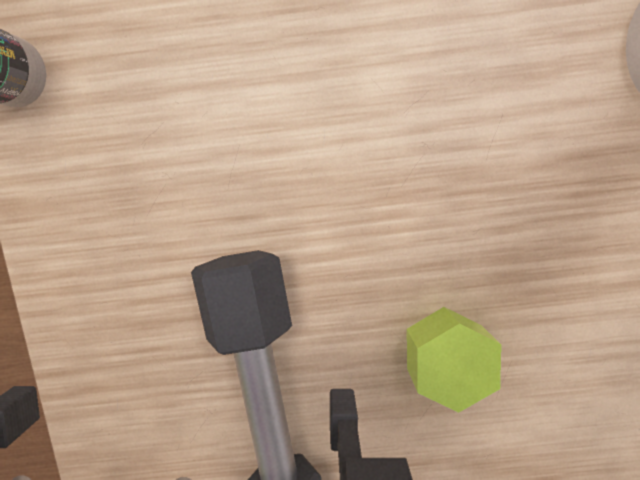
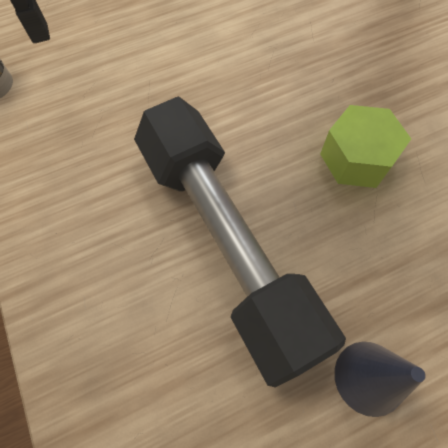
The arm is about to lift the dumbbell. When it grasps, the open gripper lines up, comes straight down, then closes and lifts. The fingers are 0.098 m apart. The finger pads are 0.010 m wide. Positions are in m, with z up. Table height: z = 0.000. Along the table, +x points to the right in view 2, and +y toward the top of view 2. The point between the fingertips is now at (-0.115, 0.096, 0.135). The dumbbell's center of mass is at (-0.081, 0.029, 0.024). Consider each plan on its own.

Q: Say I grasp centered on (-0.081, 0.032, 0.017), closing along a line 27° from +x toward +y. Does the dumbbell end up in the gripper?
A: Yes.

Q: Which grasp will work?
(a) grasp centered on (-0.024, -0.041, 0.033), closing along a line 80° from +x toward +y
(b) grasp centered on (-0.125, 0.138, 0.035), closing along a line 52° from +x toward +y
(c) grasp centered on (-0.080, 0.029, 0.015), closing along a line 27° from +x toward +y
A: (c)

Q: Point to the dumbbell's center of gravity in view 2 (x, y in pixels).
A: (227, 227)

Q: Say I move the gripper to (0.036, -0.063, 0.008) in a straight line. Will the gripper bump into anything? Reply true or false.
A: true
